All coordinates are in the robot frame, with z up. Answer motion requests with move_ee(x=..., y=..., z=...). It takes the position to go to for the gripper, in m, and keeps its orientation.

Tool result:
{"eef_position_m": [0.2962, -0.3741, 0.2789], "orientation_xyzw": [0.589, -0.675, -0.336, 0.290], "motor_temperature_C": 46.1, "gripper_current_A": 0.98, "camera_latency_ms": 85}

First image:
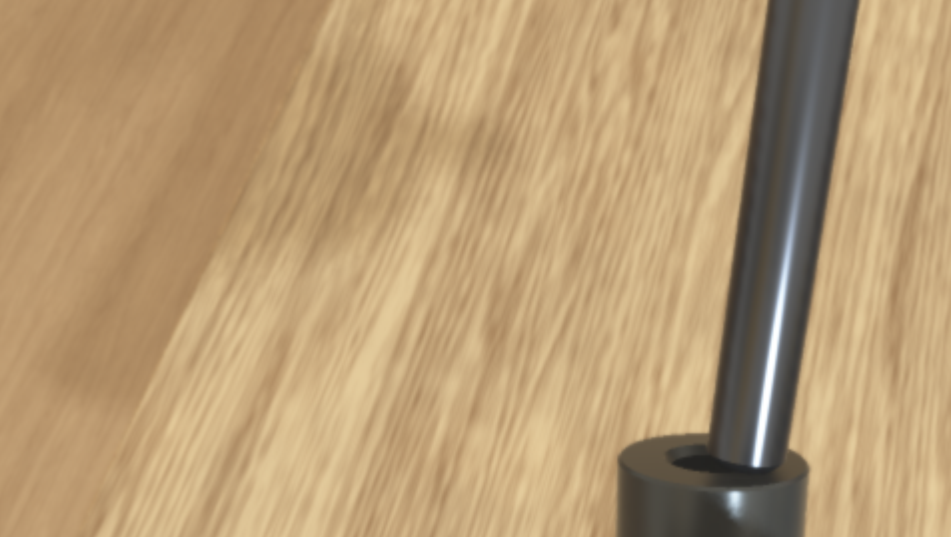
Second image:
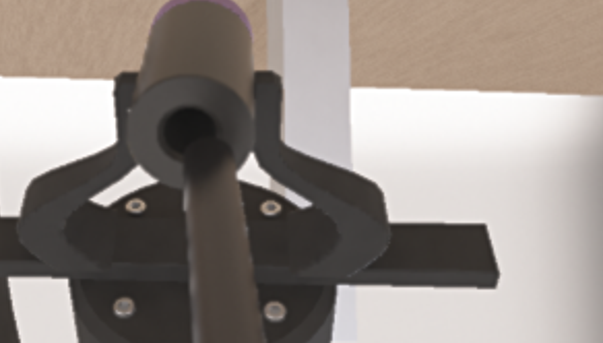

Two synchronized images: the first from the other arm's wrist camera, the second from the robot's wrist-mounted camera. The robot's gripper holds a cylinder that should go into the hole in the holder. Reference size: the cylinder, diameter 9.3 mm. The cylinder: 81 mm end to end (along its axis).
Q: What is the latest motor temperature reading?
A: 46.1 C
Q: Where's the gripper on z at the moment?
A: 0.2789 m
